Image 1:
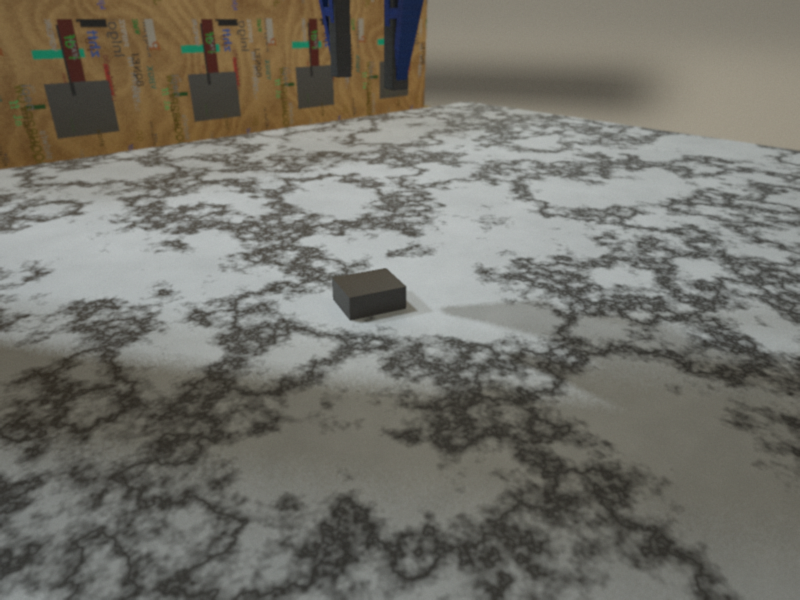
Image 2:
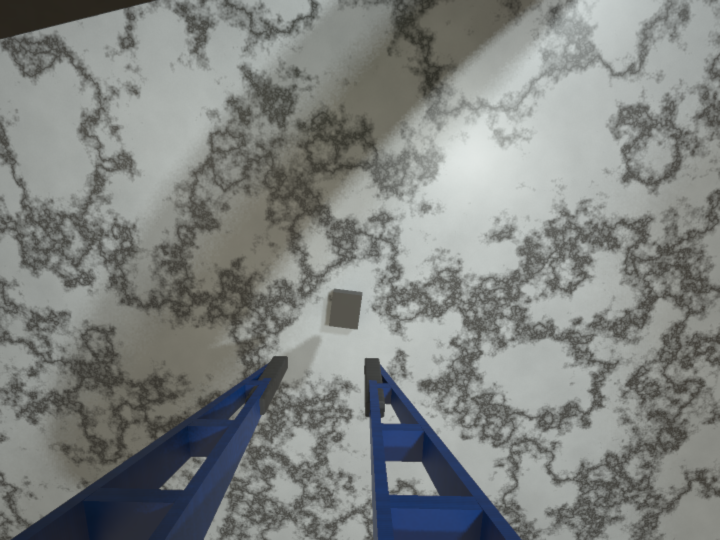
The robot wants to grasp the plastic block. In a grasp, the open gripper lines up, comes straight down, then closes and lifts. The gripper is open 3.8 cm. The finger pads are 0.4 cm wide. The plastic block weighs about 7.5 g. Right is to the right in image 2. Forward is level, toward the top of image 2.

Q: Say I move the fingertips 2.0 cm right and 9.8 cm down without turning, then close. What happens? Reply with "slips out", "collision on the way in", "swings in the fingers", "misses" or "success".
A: collision on the way in

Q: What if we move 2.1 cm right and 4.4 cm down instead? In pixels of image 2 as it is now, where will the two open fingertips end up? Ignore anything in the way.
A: (338, 329) and (396, 330)

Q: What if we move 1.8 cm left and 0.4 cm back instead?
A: (252, 369) and (328, 371)
